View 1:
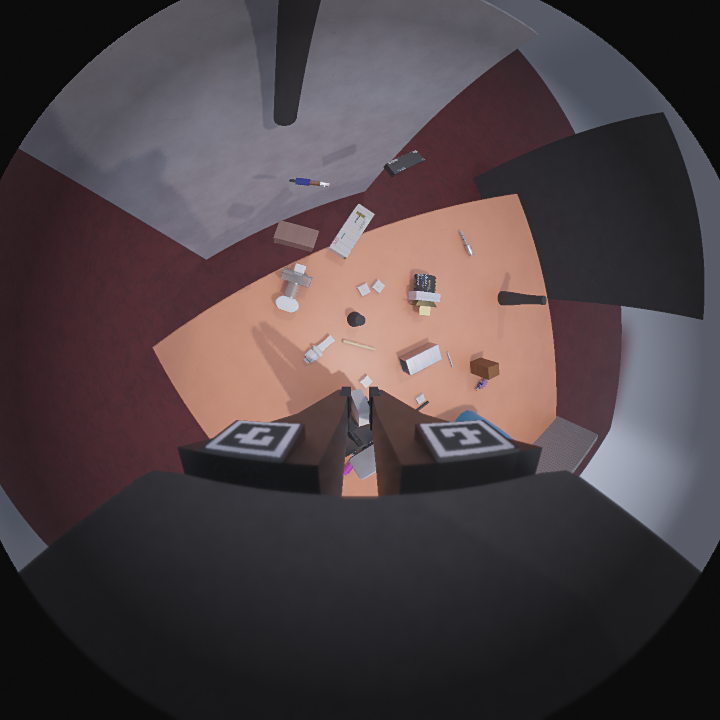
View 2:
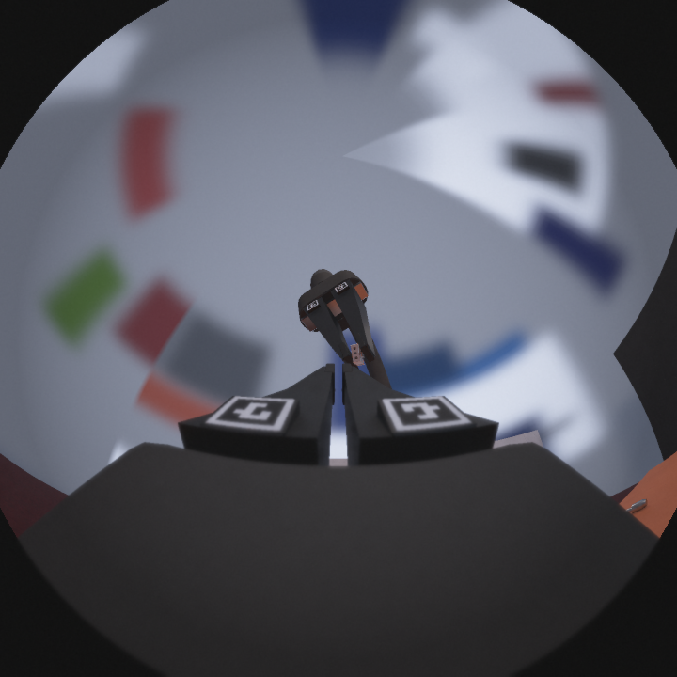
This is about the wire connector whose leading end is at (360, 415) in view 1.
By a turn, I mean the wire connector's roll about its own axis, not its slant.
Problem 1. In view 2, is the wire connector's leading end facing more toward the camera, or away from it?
toward

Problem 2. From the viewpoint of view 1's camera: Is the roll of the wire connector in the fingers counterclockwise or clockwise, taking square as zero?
counterclockwise
